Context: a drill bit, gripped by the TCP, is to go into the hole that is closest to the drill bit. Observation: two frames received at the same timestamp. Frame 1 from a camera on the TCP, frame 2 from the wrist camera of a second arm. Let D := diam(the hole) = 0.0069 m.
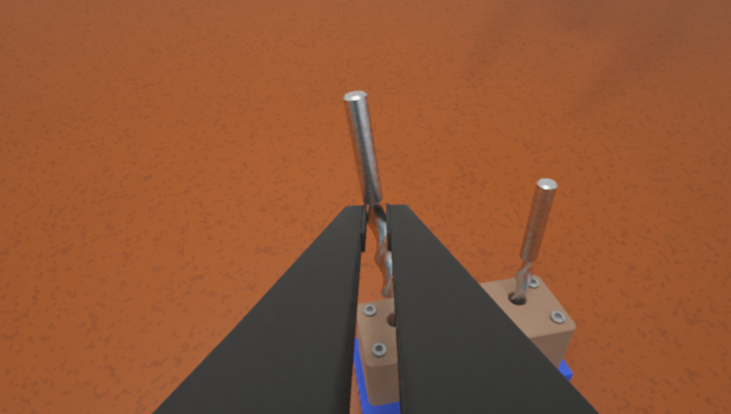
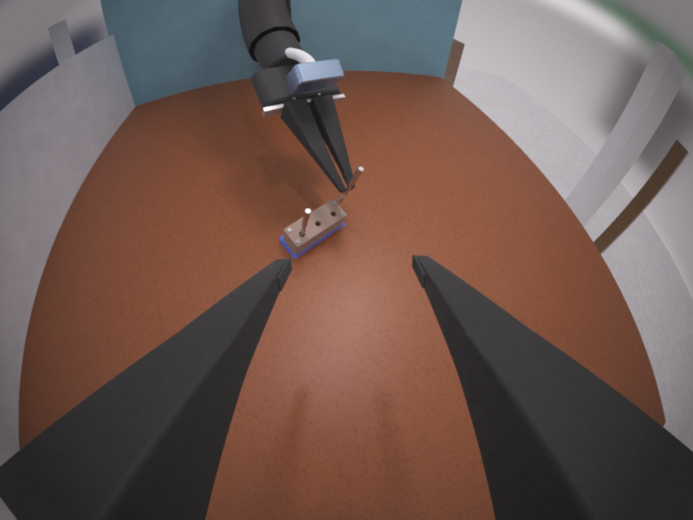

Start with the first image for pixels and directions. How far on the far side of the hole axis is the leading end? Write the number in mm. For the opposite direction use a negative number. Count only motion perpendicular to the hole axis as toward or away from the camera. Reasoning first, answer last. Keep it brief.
The first image: leading end at (389, 295), hole at (395, 319)
The second image: leading end at (336, 204), hole at (333, 213)
Let g be the gap along the axis, d the offset away from the first image's camera, and s the offset to the right in the first image
s ≈ -2.0 mm
In the first image it looks 8.2 mm out along the axis: 0.63 g + 0.78 d + 0.01 s = 8.2
In the second image it looks 11.8 mm out along the axis: 0.54 g - 0.57 d - 0.62 s = 11.8
Solving: g = 16.6 mm, d = -2.8 mm
Answer: -2.8
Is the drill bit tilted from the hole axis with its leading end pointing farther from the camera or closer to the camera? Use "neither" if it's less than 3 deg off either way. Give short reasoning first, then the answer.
Leading end at (389, 295)
50 mm back along its center line: (367, 169)
If it were straight, that would be at (388, 171)
The difference has a component of 3.7 px farther from the camera
At about 1.75 px/mm, that's 3.7 / 1.75 = 2.1 mm
Its back end leans asin(2.1 / 50) = 2° that way, so its leading end points closer to the camera
Answer: neither
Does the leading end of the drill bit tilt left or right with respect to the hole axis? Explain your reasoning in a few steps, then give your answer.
Leading end at (389, 295)
50 mm back along its center line: (367, 169)
If it were straight, that would be at (388, 171)
The difference has a component of 20.5 px left
At about 3.52 px/mm, that's 20.5 / 3.52 = 5.8 mm
Its back end leans asin(5.8 / 50) = 7° that way, so its leading end points right
Answer: Right
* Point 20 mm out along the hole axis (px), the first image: (395, 282)
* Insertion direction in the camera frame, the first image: [0.04, 0.82, 0.57]
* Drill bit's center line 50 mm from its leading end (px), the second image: (352, 180)
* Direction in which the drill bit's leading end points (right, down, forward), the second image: [-0.37, 0.36, 0.86]
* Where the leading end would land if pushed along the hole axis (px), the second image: (333, 211)
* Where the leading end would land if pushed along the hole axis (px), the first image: (390, 325)
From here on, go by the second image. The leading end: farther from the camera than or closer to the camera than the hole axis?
Farther
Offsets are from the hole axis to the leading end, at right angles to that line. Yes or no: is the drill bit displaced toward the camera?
No
